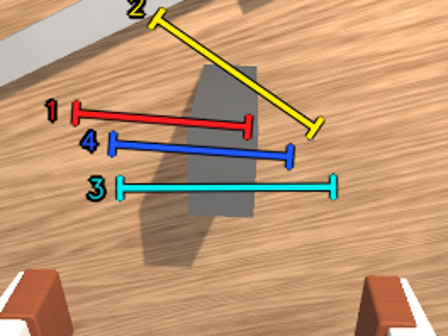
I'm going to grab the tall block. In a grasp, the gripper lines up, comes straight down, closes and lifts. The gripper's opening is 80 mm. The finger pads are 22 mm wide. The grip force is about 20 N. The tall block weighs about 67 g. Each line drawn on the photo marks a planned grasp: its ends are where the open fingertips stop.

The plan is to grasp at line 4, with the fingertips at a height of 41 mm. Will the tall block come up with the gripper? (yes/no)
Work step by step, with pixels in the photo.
Open fingertips: (112, 144) and (289, 156)
Way in: clear.
The fingers overlap it by 31 mm from their tips.
Width at the pads: 28 mm
Once gripped, the pads press on it head-on.
Weight: about 67 g
Center of mass: (226, 133), 7 mm horizontally from the middle of where it's gripped
The pads can hold that.
Answer: yes
